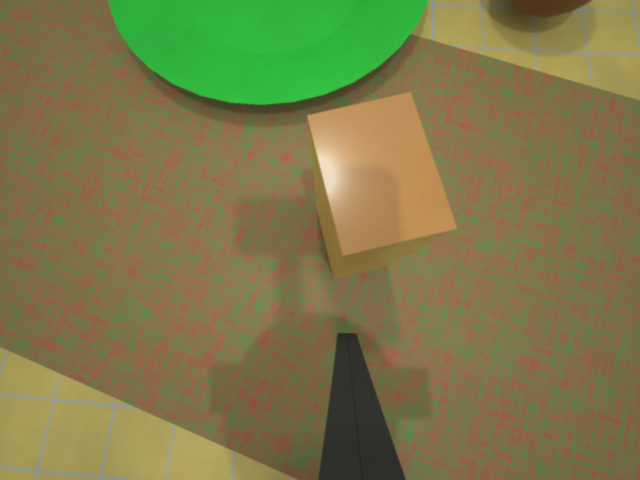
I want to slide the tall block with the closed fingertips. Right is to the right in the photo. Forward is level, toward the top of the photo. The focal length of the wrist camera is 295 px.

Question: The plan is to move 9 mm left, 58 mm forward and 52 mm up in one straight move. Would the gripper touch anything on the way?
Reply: Yes

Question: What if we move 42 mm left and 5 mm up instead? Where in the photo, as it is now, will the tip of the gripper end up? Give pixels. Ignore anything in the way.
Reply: [257, 339]

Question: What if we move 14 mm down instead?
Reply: [345, 334]

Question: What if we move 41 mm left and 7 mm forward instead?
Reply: [263, 322]

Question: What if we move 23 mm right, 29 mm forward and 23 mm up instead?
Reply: [403, 274]
